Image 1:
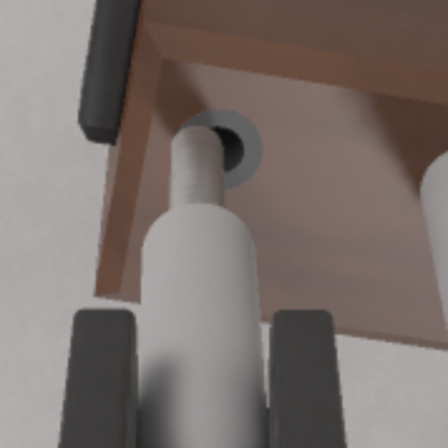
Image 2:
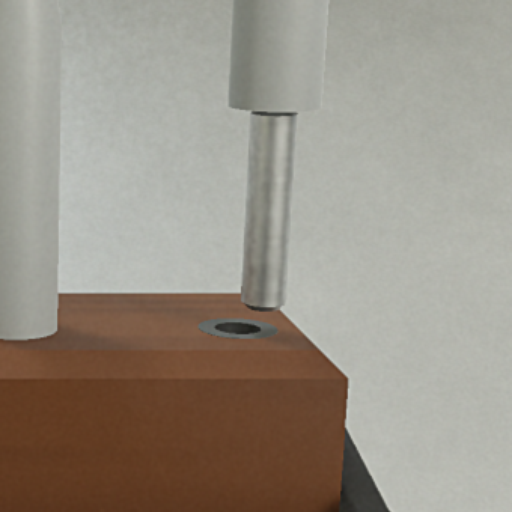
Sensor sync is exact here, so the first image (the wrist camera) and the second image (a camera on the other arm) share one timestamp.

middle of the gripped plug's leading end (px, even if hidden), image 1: (196, 146)
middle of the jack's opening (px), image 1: (217, 149)
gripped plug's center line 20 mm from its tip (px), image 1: (199, 267)
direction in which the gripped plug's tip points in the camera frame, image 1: [-0.02, -0.37, 0.93]
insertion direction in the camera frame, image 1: [-0.01, -0.40, 0.92]
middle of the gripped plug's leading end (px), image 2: (262, 307)
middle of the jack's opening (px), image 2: (237, 328)
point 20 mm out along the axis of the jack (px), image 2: (249, 107)
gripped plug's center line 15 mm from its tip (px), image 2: (272, 141)
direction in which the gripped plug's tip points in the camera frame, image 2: [0.01, 0.96, 0.26]
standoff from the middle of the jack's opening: 2.3 mm
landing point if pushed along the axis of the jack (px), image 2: (261, 331)
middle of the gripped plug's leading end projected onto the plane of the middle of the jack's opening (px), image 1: (196, 133)
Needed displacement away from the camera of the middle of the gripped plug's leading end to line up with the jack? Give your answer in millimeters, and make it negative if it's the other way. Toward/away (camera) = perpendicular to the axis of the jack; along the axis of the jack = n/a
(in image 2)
0.7
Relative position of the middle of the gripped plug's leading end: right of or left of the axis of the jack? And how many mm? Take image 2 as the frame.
2.1 mm right
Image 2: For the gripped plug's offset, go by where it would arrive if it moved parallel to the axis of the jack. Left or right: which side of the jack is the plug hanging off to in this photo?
right
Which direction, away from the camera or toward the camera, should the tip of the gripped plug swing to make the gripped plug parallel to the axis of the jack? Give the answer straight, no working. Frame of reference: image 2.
toward
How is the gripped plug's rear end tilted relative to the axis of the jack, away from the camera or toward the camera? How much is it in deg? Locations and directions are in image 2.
2° toward
